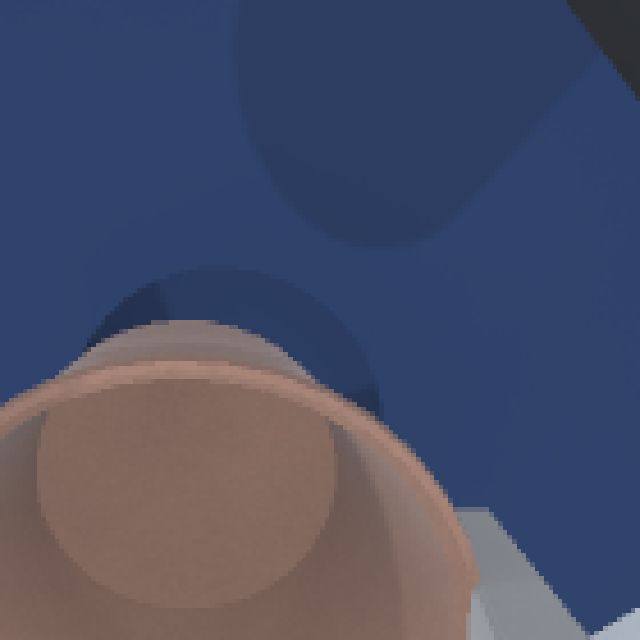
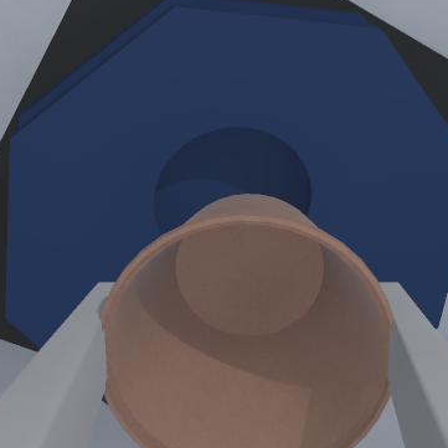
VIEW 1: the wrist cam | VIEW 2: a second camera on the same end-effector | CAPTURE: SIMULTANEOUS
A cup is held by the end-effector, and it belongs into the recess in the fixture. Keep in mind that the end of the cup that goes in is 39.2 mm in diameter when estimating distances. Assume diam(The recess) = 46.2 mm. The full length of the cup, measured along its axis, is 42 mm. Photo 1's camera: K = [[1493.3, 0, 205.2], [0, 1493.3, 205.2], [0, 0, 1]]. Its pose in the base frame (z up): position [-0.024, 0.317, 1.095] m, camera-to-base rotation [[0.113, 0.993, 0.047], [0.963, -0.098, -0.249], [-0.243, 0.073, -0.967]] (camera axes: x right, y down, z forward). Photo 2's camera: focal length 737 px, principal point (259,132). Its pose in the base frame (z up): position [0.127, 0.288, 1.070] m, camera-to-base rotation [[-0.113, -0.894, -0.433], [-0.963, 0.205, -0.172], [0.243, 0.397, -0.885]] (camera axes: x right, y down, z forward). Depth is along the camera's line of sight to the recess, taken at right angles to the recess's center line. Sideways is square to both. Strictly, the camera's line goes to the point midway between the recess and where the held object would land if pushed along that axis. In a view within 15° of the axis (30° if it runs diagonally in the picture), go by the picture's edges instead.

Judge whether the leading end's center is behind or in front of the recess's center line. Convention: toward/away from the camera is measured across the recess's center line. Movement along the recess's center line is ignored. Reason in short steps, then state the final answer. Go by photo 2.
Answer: Photo 2: leading end at (249,267), recess at (233,201)
Photo 1: leading end at (186,469), recess at (223,424)
Let g be the gap along the axis, d the offset away from photo 2's camera, and s the offset to the right in photo 2
s ≈ -0.9 mm
In photo 2 it looks 17.1 mm out along the axis: 0.46 g + 0.89 d = 17.1
In photo 1 it looks 7.2 mm out along the axis: 0.3 g - 0.7 d + 0.64 s = 7.2
Solving: g = 32.1 mm, d = 2.6 mm
Final answer: Behind
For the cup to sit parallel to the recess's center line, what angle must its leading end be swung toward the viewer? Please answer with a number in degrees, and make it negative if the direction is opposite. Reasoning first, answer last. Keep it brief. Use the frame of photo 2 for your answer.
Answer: If it were straight, the cup would be seen about 33° from end-on
It's seen about 25° from end-on
Its rear end leans 33 - 25 = 8° toward the viewer, so its leading end points away from the viewer
Final answer: 8
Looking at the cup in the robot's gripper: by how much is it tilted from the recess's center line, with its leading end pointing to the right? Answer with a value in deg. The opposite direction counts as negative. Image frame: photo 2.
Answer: 7
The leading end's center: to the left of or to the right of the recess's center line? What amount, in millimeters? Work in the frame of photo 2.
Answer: Left, 0.9 mm
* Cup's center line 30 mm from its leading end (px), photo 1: (182,589)
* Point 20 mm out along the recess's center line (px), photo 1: (200,464)
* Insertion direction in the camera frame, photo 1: [0.16, -0.12, 0.98]
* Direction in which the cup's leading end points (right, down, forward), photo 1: [0.00, -0.25, 0.97]
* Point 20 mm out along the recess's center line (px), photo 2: (243,234)
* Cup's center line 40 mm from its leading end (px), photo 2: (247,352)
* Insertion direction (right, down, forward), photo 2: [-0.16, -0.36, 0.92]
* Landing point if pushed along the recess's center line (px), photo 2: (233,210)
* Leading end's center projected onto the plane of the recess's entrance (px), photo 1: (224,404)
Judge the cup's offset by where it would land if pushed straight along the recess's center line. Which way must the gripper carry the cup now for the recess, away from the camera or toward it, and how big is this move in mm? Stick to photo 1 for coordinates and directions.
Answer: Away from the camera, 2.6 mm.
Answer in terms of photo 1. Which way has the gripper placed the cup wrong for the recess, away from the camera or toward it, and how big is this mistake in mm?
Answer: Toward the camera, 2.6 mm.
